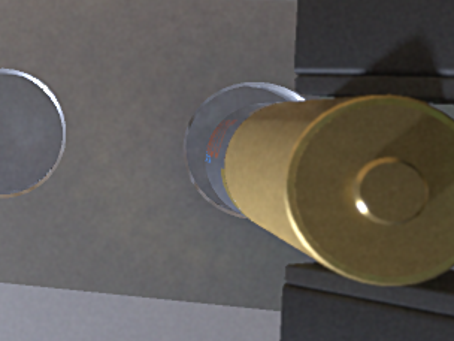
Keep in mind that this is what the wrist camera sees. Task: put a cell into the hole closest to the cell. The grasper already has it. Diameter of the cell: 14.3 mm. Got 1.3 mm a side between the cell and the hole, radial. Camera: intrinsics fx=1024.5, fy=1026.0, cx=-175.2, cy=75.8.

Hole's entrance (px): (255, 150)
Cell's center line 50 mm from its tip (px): (387, 190)
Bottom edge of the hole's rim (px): (256, 216)
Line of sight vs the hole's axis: 9°
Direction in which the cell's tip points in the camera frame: [0.24, 0.04, 0.97]
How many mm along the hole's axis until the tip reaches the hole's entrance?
Unclear from nearly end-on: about 0 to 12 mm. A side view would settle it.
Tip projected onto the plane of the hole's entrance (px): (255, 158)
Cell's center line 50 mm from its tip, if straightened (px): (387, 191)
